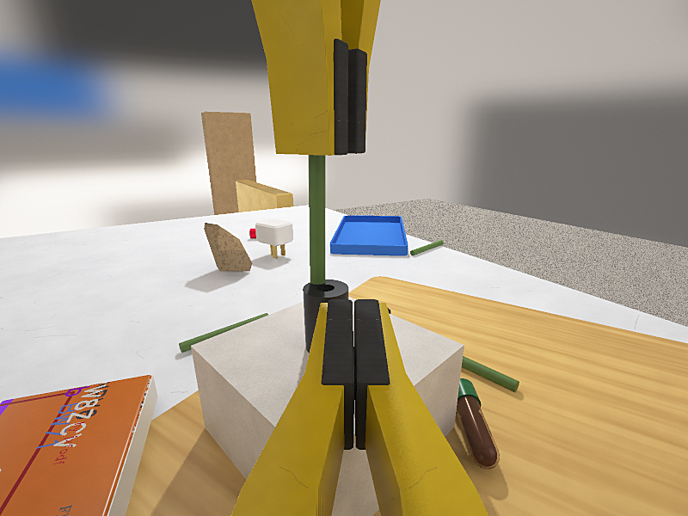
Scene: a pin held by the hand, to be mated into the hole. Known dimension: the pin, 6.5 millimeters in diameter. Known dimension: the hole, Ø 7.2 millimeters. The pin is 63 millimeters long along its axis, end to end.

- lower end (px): [317, 281]
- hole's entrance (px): [325, 287]
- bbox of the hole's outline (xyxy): [317, 284, 334, 291]
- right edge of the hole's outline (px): [334, 287]
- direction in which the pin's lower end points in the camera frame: [-0.02, 0.95, 0.30]

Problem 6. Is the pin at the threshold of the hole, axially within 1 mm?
yes
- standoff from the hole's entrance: 0.5 mm
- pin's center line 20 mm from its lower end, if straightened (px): [316, 235]
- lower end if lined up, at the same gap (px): [325, 286]
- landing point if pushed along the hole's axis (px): [317, 282]

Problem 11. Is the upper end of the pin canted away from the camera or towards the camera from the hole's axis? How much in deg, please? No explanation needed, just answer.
2 degrees away

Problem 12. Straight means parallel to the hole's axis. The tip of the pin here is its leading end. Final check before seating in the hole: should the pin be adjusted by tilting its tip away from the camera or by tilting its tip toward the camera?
It should be adjusted by tilting its tip 2° away from the camera.

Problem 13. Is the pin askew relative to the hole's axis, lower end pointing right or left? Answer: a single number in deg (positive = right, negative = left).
-1

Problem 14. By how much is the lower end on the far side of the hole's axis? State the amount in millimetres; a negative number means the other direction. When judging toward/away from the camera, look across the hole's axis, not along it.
+5.6

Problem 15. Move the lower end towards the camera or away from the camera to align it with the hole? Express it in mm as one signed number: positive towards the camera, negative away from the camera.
+5.6
